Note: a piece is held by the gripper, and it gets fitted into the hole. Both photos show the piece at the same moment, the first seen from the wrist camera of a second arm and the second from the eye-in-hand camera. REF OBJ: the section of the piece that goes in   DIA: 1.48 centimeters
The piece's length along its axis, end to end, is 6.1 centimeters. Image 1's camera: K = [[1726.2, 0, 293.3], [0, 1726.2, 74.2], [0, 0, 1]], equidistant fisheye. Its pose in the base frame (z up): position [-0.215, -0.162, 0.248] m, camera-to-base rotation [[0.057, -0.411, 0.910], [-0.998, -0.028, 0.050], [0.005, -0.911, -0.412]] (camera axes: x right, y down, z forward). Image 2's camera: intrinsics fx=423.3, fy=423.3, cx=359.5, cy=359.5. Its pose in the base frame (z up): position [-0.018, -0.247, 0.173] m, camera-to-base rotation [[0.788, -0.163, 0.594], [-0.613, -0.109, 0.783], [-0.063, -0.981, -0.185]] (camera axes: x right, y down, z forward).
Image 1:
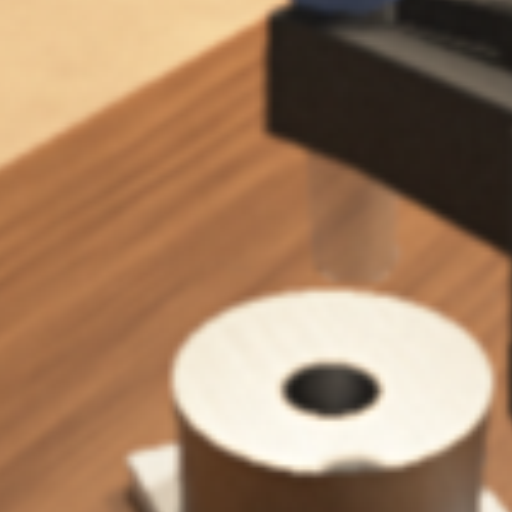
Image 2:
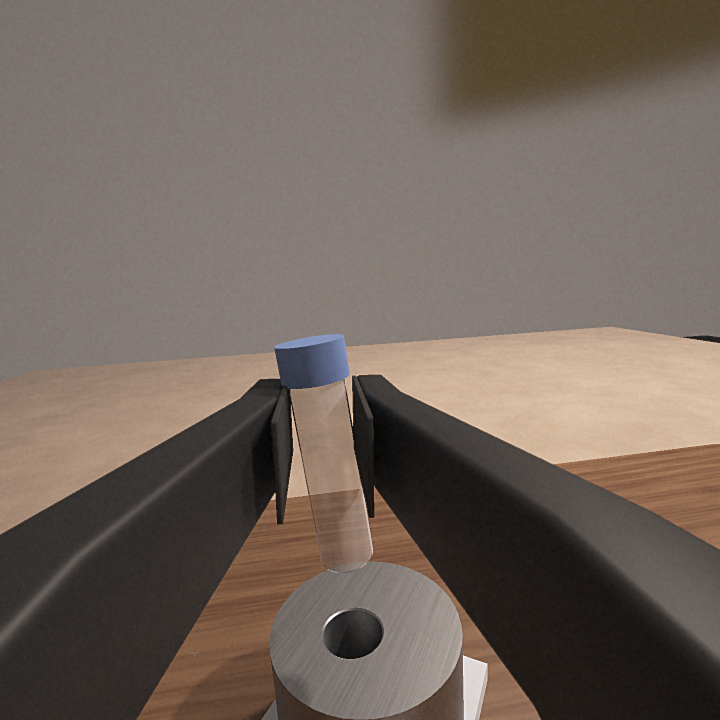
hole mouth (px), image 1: [330, 389]
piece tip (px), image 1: [355, 261]
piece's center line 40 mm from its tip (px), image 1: [346, 54]
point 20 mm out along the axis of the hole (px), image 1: [332, 295]
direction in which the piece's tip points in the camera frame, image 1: [0.05, 0.88, 0.47]
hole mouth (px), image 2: [352, 631]
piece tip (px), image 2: [347, 556]
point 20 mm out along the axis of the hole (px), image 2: [348, 572]
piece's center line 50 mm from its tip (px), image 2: [316, 384]
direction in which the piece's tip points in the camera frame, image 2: [0.15, 0.97, 0.18]
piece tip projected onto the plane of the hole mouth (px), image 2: [354, 644]
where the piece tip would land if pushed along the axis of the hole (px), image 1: [351, 397]
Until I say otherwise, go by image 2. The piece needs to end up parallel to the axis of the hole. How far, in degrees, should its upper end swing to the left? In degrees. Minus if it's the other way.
-5
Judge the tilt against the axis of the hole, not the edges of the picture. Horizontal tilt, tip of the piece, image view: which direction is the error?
Right
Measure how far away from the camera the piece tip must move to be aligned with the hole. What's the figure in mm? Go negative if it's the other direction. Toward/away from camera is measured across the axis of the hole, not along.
+4.6
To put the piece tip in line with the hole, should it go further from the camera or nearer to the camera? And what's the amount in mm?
further, 4.6 mm
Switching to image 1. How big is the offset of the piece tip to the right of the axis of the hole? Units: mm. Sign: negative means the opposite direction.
+3.8
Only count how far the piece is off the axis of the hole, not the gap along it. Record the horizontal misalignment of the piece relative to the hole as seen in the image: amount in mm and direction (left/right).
3.8 mm right
